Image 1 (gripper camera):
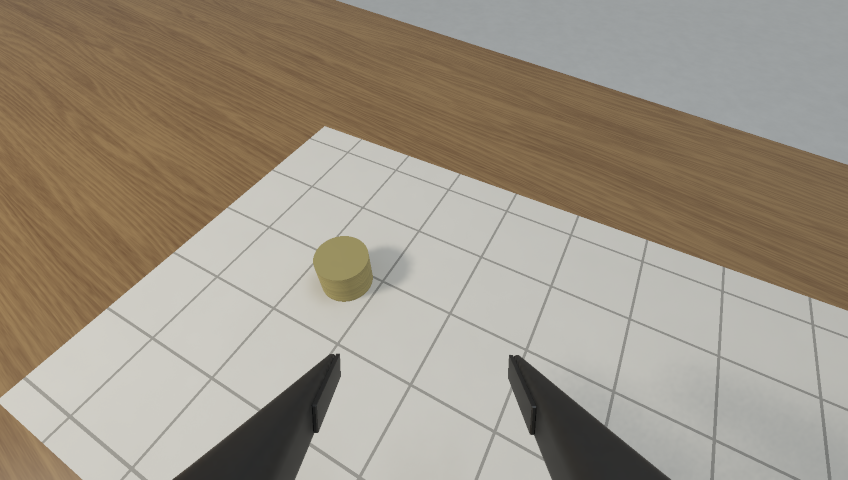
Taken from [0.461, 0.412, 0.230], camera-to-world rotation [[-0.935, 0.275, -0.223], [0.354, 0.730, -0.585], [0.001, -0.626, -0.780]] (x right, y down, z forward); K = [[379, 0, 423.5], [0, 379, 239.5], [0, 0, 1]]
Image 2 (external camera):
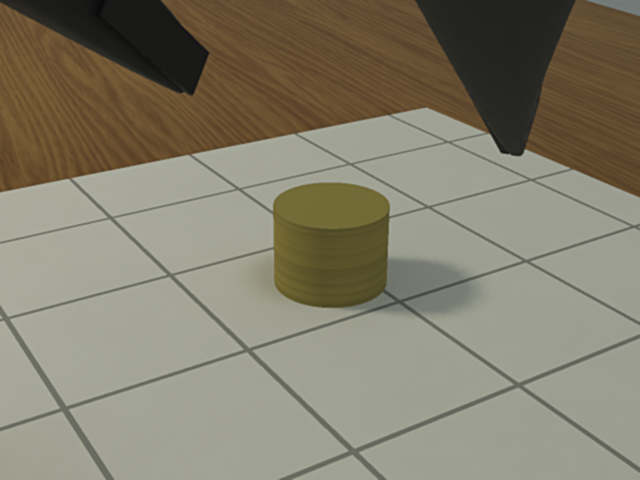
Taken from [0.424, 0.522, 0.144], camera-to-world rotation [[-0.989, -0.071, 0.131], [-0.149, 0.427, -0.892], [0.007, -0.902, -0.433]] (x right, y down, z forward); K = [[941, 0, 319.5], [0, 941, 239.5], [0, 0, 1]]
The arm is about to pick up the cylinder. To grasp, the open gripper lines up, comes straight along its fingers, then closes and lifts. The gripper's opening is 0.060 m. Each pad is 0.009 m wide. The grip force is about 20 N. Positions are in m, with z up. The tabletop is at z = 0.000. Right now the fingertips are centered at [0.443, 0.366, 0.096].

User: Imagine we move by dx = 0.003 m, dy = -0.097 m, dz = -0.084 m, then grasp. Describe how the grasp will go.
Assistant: A finger hits the cylinder on the way in.
